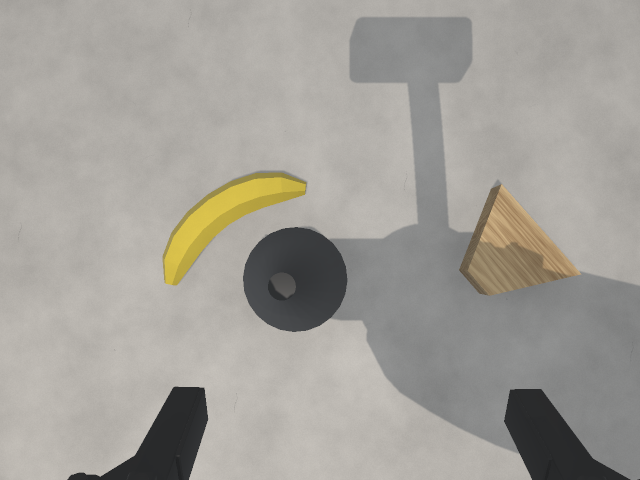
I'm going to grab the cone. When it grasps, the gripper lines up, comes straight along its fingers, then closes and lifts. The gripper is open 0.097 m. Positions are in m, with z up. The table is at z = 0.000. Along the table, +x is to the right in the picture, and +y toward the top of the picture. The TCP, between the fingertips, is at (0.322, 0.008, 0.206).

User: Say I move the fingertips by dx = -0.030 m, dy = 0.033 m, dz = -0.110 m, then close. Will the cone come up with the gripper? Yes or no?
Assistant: Yes

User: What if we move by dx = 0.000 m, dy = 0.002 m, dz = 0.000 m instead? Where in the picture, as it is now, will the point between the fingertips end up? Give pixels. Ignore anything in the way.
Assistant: (356, 397)

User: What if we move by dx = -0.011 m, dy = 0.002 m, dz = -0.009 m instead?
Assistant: (323, 390)

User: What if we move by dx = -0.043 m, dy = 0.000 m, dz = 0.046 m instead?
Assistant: (178, 466)
